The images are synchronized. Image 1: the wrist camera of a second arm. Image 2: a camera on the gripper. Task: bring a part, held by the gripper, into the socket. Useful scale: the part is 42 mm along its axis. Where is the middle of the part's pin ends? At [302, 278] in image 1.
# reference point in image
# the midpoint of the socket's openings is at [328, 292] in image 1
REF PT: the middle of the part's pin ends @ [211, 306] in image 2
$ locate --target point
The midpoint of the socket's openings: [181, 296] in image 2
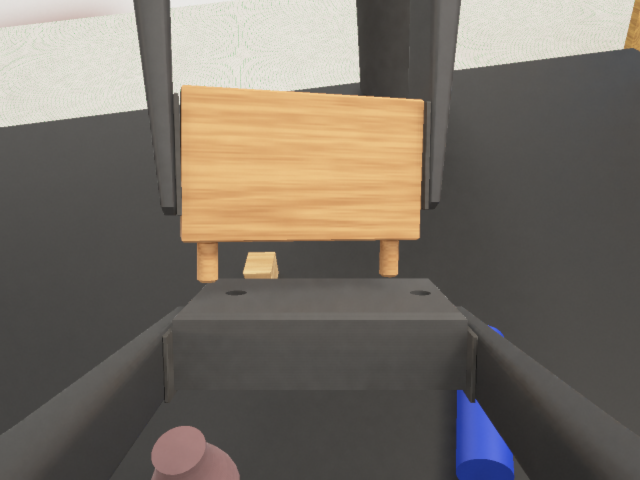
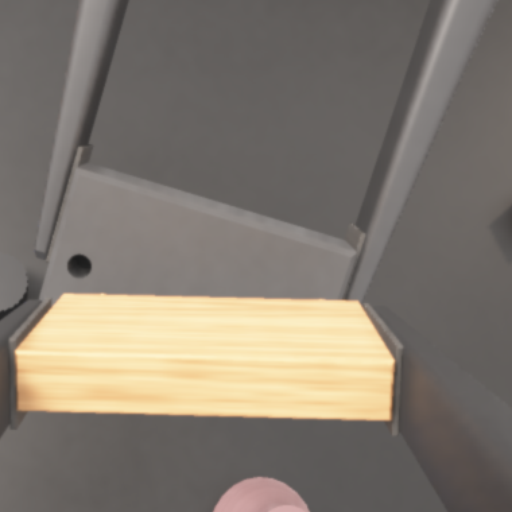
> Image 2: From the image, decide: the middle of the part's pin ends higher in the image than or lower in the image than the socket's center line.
Lower
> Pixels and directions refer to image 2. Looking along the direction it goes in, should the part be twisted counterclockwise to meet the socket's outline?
No.
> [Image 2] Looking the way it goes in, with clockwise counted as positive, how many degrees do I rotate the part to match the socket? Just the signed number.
+16
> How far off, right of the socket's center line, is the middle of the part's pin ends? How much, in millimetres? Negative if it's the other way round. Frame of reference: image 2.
+6
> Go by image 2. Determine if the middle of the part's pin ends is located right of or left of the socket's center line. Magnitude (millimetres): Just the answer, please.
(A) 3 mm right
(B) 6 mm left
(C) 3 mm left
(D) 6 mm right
D
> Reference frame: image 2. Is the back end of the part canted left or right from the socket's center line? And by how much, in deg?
1 deg left
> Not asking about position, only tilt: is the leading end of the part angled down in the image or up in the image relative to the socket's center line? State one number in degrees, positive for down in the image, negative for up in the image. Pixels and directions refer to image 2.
-1
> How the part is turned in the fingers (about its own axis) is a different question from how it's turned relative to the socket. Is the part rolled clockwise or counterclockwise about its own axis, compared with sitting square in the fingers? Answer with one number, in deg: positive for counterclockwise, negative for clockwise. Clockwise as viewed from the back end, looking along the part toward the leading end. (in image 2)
0
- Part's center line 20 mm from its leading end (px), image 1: [303, 193]
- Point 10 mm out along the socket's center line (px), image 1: [328, 251]
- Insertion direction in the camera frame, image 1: [0.00, 0.99, 0.12]
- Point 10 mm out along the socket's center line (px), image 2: [179, 309]
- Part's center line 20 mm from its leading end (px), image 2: [208, 338]
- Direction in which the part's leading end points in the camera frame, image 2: [0.02, -0.14, 0.99]
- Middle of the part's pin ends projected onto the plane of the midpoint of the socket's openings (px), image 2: [211, 302]
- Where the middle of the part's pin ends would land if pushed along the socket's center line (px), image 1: [302, 293]
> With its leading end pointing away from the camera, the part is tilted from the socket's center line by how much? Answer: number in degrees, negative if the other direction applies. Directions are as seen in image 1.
-1
